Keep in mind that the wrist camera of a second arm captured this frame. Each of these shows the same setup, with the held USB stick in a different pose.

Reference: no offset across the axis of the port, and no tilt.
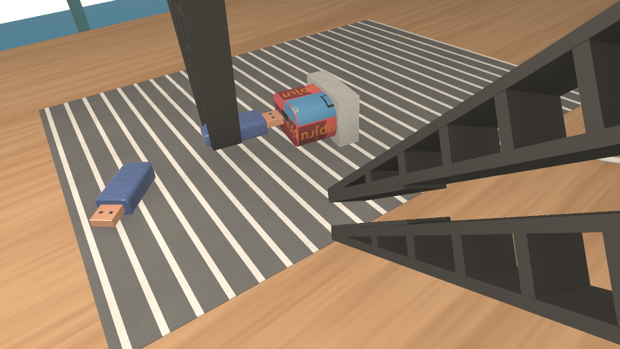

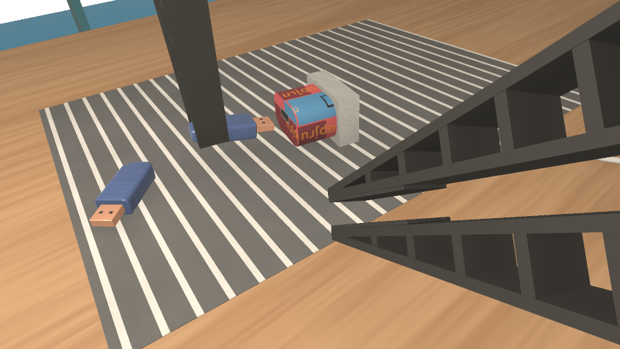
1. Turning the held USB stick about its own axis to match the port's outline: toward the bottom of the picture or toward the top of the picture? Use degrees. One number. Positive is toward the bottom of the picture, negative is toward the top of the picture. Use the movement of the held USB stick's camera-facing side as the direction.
1
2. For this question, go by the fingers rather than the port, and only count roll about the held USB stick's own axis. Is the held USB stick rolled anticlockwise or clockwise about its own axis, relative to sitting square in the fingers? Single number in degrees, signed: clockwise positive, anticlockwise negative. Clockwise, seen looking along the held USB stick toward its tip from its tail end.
0
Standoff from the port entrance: 9.7 mm

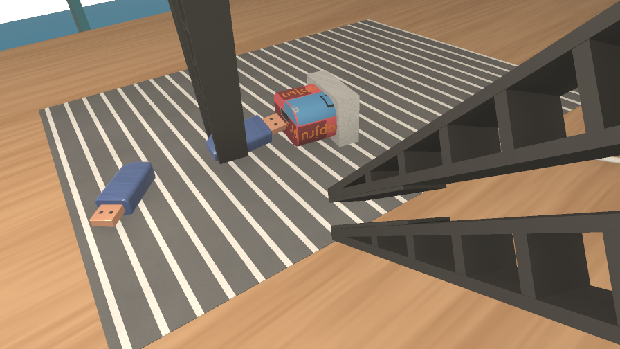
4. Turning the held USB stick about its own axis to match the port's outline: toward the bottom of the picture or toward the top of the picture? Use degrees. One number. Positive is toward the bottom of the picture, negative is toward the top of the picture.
-17
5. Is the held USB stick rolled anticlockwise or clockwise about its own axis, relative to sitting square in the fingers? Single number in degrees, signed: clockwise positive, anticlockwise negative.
17
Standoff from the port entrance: 2.3 mm

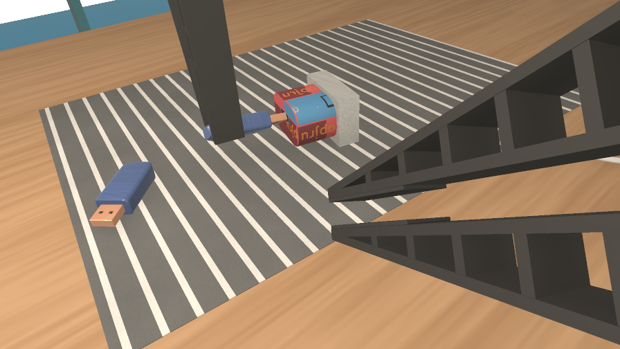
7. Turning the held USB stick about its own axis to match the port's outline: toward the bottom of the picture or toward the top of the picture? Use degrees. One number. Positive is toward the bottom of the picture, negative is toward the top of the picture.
35
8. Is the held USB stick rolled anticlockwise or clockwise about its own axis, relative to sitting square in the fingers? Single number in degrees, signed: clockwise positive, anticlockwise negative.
-26
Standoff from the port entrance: 2.2 mm

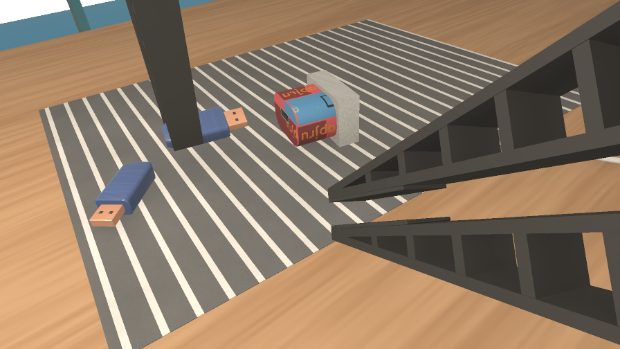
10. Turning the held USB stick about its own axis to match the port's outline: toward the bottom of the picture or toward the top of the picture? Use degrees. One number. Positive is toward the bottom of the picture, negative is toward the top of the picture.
-24
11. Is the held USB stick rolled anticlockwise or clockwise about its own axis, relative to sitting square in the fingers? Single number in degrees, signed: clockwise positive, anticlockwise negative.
24
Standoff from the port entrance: 23.5 mm
